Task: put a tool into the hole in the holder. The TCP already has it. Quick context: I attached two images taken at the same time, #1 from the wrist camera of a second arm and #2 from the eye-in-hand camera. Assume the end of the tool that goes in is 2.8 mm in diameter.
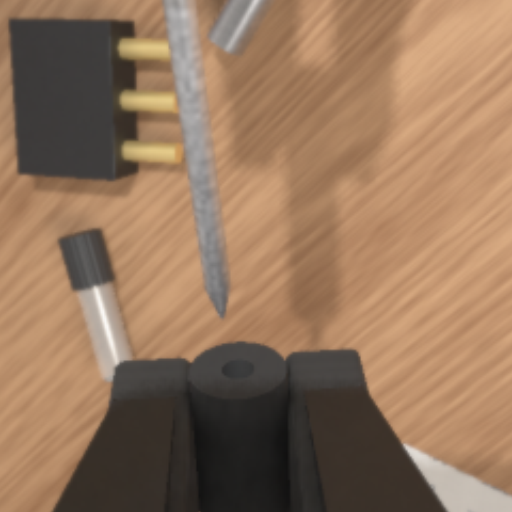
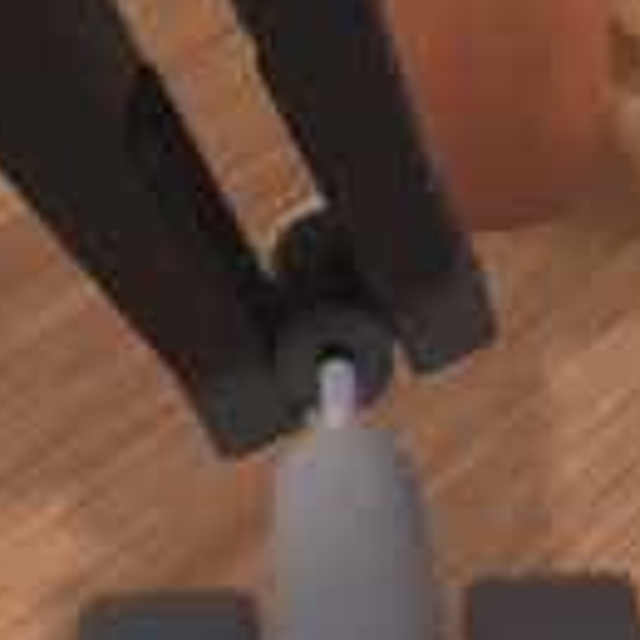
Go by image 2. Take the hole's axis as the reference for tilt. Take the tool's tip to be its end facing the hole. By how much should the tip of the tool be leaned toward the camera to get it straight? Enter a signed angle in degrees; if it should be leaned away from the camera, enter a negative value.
7°

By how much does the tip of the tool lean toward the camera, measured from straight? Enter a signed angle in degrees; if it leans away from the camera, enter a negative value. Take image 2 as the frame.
-7°

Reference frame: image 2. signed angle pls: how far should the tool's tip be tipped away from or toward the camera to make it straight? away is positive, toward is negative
-7°

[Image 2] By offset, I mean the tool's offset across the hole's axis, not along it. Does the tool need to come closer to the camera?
No.

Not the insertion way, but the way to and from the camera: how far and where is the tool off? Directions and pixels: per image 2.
3.2 mm too close to the camera

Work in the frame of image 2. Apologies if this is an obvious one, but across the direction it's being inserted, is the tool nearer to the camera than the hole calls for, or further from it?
nearer
